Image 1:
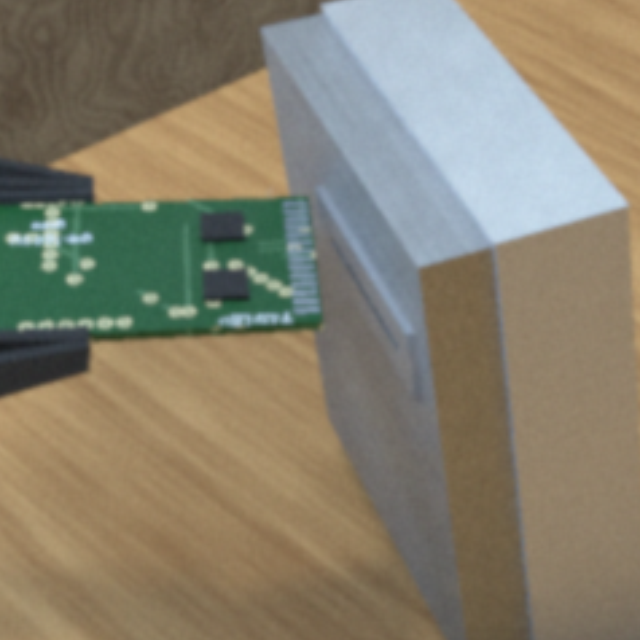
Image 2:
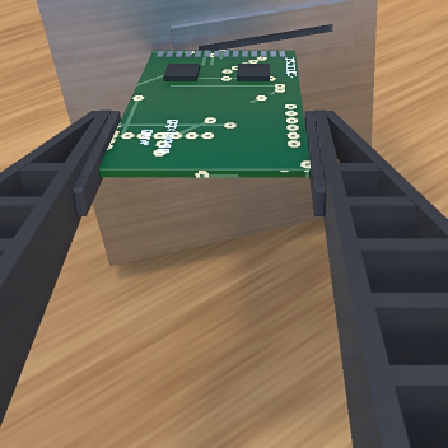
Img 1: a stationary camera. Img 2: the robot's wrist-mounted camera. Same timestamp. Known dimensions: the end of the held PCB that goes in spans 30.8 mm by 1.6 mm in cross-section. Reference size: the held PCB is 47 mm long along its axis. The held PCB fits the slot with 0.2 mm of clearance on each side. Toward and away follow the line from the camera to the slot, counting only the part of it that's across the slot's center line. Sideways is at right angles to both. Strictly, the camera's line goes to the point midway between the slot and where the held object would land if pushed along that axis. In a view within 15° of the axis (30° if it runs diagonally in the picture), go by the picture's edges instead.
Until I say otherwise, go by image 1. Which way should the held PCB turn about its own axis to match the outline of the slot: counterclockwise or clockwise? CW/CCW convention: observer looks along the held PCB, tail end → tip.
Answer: counterclockwise
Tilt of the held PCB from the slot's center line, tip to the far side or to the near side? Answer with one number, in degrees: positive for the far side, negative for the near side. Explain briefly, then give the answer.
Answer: If it were straight, the held PCB would be seen about 80° from end-on
It's seen about 87° from end-on
Its tail end leans 87 - 80 = 7° to the far side, so its tip points to the near side
So: -7
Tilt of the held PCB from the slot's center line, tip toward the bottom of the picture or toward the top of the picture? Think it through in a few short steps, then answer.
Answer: Tip at (316, 260)
30 mm back along its center line: (103, 269)
If it were straight, that would be at (112, 317)
The difference has a component of 49.6 px toward the top of the picture
At about 6.92 px/mm, that's 49.6 / 6.92 = 7.2 mm
Its tail end leans asin(7.2 / 30) = 14° that way, so its tip points toward the bottom of the picture
So: down
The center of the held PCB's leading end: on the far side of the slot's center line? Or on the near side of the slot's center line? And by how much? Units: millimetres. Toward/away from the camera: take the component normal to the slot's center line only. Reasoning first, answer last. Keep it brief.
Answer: Image 1: tip at (316, 260), slot at (363, 291)
Image 2: tip at (224, 53), slot at (267, 38)
Let g be the gap along the axis, d the offset away from image 1's camera, and s the offset downward in image 1
s ≈ -6.4 mm
In image 1 it looks 5.3 mm out along the axis: 0.98 g + 0.19 d = 5.3
In image 2 it looks -9.7 mm across the axis (right is positive): -0.97 d + 0.25 s = -9.7
Solving: g = 3.8 mm, d = 8.4 mm
So: 8.4 mm to the far side
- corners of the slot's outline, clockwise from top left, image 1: (329, 232), (397, 344), (399, 355), (331, 242)
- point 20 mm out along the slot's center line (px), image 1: (227, 330)
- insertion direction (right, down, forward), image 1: [0.87, -0.27, 0.41]
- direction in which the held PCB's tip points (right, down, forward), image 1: [0.95, -0.04, 0.31]
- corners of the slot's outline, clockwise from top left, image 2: (198, 46), (332, 23), (332, 31), (199, 53)
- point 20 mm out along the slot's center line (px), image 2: (291, 83)
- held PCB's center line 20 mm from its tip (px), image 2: (217, 93)
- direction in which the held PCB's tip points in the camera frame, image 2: [0.00, -0.40, 0.92]
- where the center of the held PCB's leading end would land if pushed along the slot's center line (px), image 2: (221, 45)
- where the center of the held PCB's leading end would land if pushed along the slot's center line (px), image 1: (340, 253)
